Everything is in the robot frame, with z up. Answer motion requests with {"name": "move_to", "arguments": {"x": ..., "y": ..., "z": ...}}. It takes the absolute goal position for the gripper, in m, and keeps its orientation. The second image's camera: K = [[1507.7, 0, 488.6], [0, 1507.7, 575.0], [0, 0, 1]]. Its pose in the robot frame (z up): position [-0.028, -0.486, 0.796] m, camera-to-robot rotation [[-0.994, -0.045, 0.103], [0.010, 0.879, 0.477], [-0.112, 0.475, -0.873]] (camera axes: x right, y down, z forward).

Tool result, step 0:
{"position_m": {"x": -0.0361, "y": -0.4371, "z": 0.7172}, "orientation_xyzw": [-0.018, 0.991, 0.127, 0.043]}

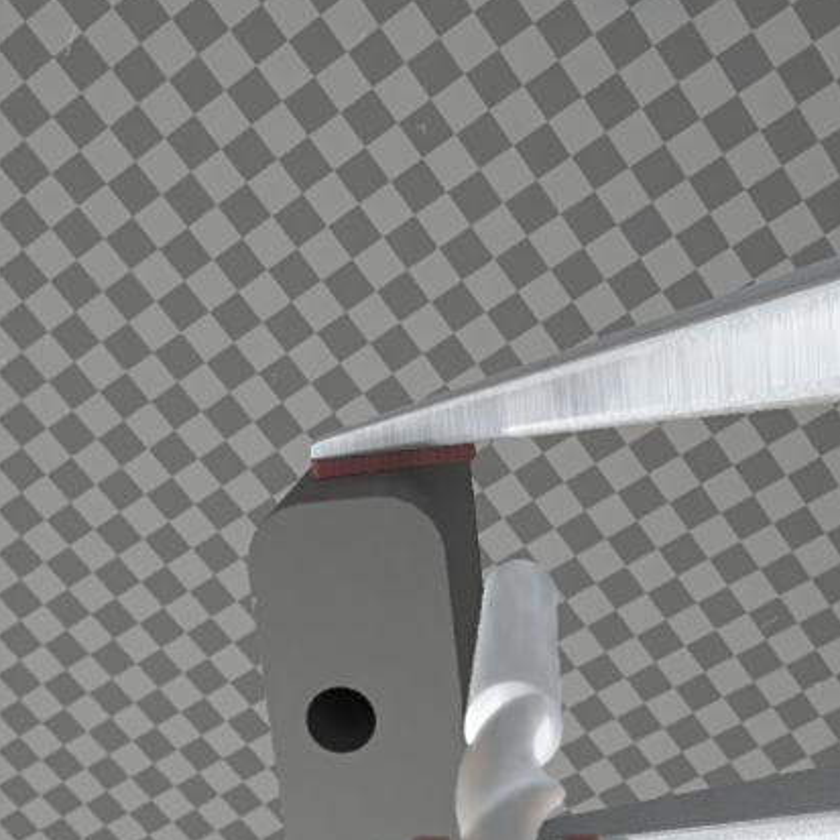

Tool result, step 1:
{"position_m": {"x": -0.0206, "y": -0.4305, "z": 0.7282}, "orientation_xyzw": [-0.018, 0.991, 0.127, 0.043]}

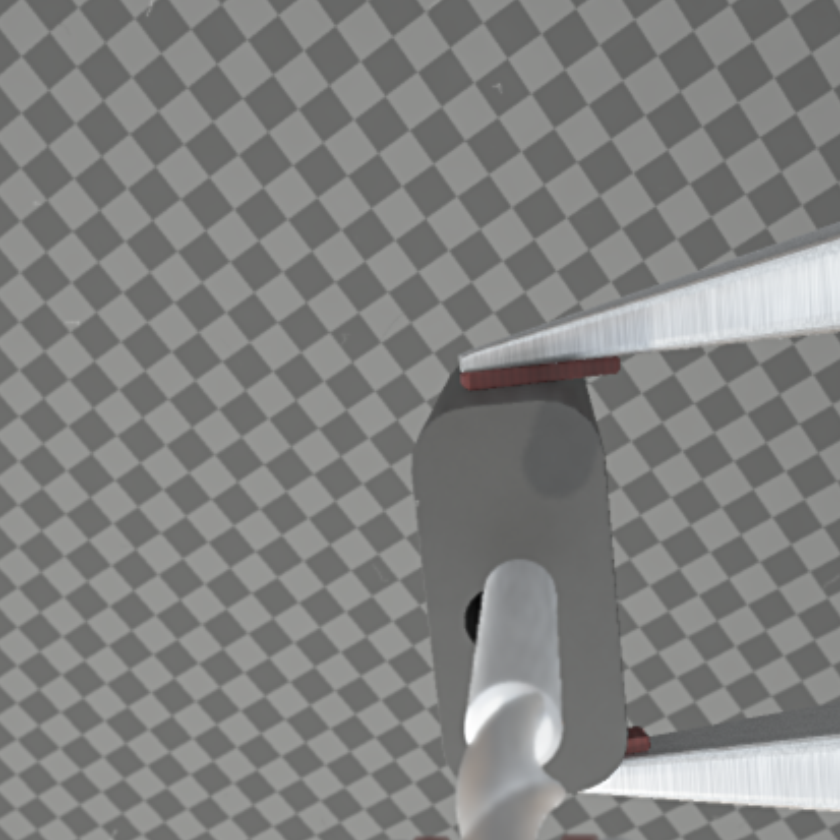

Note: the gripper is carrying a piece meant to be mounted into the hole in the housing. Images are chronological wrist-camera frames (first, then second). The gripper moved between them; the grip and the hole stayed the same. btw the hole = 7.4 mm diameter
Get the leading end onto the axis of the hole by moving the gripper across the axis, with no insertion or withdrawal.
{"name": "move_to", "arguments": {"x": -0.0183, "y": -0.4249, "z": 0.7299}}

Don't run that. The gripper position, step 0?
{"x": -0.0361, "y": -0.4371, "z": 0.7172}

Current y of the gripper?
-0.4305
